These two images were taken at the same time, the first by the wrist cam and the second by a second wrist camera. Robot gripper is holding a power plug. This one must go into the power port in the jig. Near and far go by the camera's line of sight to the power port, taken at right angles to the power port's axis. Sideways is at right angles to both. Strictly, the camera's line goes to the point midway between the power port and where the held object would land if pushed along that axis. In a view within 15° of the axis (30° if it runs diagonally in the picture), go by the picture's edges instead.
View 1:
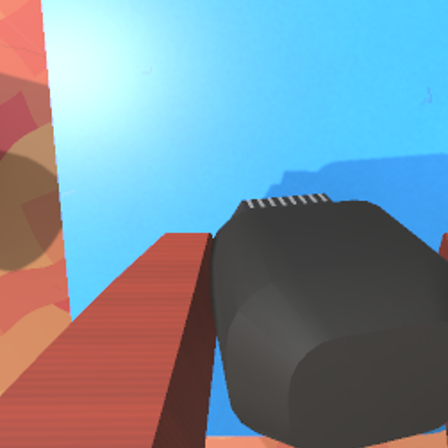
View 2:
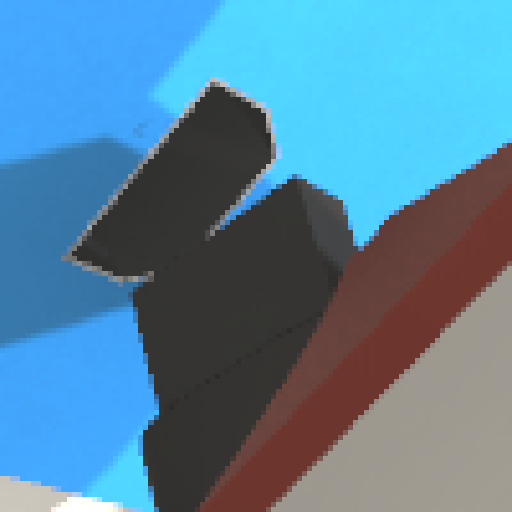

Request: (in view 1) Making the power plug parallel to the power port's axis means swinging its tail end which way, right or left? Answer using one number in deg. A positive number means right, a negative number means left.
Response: -16

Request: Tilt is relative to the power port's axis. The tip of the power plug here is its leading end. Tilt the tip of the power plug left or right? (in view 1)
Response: Right

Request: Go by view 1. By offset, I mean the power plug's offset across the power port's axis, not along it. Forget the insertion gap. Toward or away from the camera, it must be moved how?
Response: Away from the camera

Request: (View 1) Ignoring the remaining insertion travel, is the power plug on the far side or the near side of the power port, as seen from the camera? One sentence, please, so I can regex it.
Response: It is on the near side.

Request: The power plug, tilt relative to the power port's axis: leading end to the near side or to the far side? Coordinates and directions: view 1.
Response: far side

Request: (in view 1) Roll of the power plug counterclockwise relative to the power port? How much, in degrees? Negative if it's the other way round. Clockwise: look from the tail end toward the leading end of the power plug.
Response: 0

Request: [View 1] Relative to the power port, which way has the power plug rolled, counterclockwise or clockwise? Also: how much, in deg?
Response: 0°

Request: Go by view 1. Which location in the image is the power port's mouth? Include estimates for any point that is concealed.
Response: x=286, y=247

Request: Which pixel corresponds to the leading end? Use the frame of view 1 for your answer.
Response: x=284, y=227

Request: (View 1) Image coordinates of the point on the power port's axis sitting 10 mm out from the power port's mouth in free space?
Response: x=280, y=276

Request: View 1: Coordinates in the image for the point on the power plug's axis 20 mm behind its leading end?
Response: x=322, y=289

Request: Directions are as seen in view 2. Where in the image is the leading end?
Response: x=249, y=252

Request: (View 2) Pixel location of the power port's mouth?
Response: x=183, y=193

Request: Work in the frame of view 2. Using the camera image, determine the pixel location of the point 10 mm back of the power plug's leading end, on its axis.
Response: x=280, y=362

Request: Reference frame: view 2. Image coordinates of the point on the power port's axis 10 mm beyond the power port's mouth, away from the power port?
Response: x=239, y=278

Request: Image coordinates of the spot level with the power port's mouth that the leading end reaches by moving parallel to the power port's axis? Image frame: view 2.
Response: x=224, y=214

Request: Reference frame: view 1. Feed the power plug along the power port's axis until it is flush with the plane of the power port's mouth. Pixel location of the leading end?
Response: x=286, y=216
